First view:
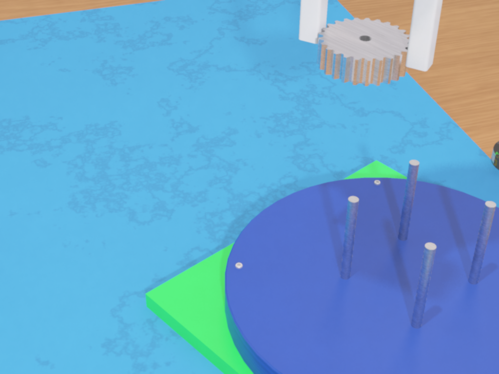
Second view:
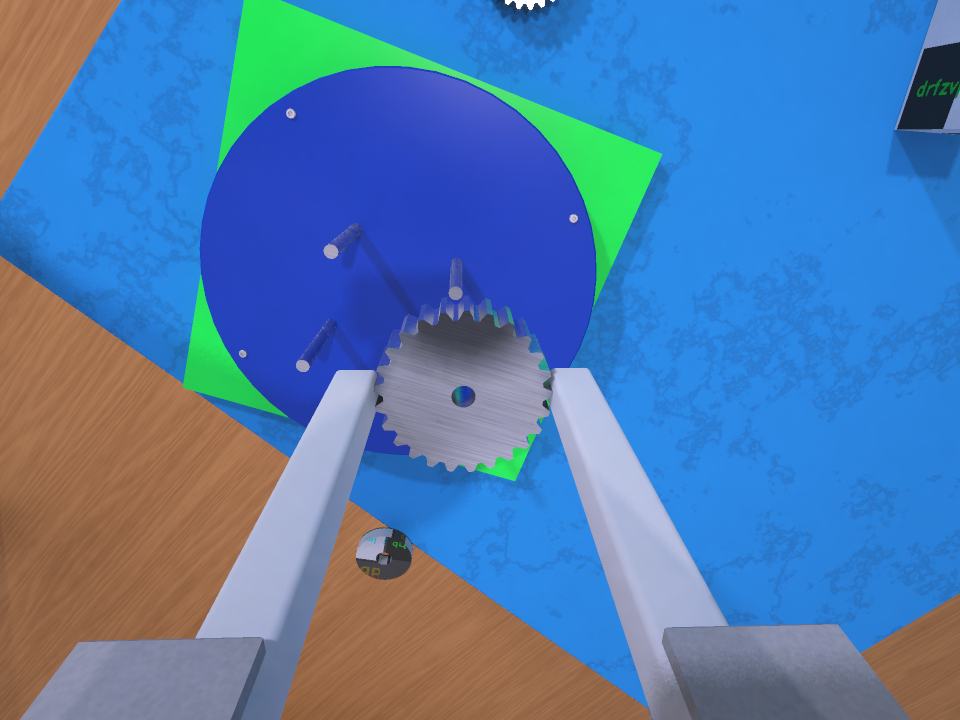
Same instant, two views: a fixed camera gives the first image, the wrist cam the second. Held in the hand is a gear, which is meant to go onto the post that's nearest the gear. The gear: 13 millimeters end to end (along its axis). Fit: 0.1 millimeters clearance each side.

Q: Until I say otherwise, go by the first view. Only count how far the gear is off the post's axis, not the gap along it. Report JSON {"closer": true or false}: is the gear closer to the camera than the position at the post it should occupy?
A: {"closer": false}
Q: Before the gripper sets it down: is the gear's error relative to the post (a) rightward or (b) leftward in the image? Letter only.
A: b
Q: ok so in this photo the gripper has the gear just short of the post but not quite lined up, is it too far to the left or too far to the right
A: too far to the left
